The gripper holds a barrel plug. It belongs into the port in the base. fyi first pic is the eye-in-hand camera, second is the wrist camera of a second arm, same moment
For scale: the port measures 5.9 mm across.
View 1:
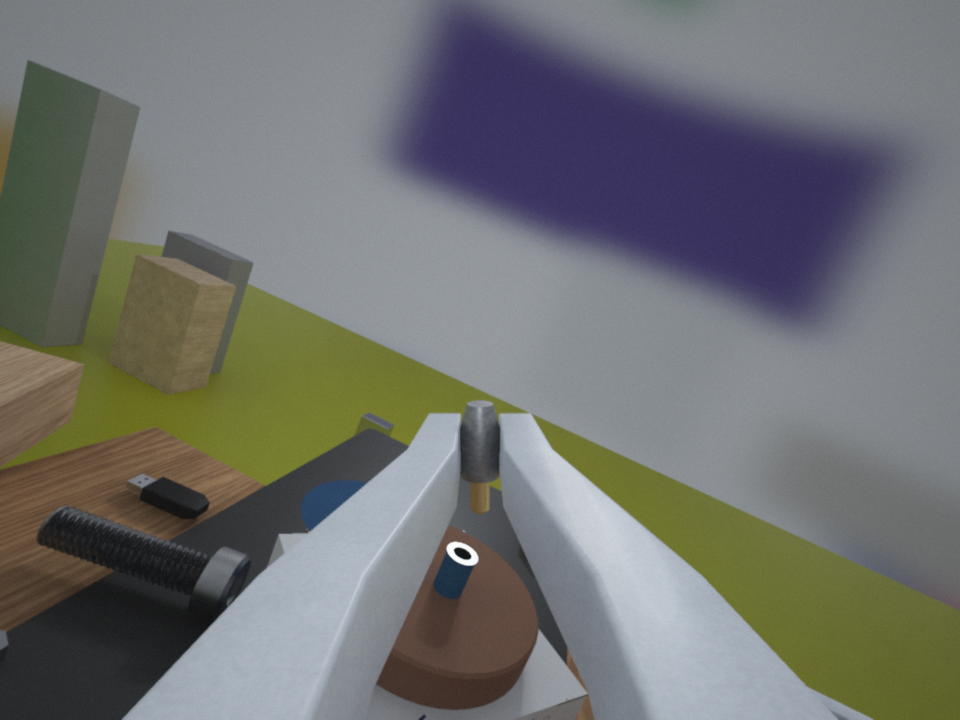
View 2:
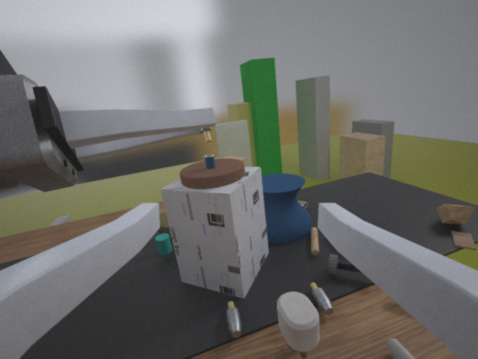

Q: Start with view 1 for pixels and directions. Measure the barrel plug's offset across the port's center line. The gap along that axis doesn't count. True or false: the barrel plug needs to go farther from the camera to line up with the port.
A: False
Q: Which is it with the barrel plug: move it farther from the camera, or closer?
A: Move it closer to the camera, 2.0 mm.
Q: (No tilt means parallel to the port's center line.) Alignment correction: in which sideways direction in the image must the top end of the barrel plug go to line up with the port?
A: Right
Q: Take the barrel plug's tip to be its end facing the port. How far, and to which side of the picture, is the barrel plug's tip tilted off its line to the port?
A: 22° to the right
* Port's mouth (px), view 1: [462, 553]
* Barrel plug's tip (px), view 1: [480, 510]
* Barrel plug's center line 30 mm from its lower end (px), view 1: [480, 410]
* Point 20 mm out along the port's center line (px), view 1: [488, 494]
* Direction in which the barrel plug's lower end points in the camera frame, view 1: [0.00, 0.99, 0.17]
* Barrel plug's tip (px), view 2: [208, 141]
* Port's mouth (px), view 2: [209, 155]
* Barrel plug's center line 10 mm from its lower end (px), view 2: [206, 131]
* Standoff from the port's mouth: 13.4 mm
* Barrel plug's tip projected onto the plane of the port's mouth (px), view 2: [211, 155]
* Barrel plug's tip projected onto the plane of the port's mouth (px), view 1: [462, 549]
